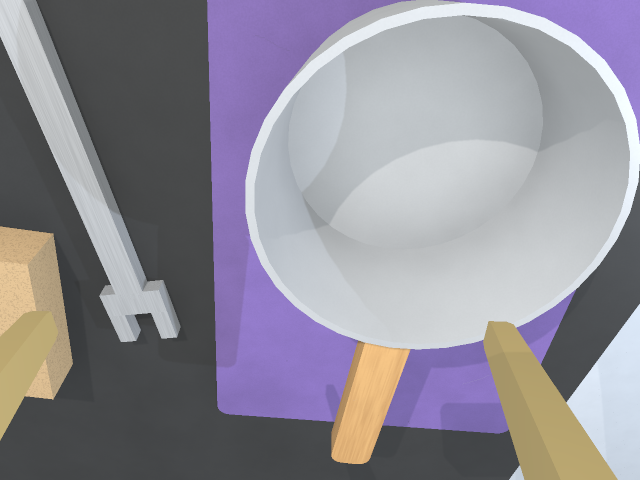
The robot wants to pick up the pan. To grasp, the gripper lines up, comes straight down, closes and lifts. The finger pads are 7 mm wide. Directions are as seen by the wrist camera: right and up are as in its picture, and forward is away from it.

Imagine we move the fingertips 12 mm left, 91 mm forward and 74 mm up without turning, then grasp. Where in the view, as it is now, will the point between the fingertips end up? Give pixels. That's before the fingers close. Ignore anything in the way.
[260, 93]

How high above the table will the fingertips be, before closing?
43 mm

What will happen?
It swings in the fingers, since they grip too far from its center of mass.

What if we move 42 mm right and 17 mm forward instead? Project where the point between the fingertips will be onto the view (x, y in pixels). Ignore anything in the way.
[452, 316]

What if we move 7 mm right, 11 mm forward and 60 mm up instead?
[307, 55]

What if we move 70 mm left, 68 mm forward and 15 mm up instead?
[82, 247]
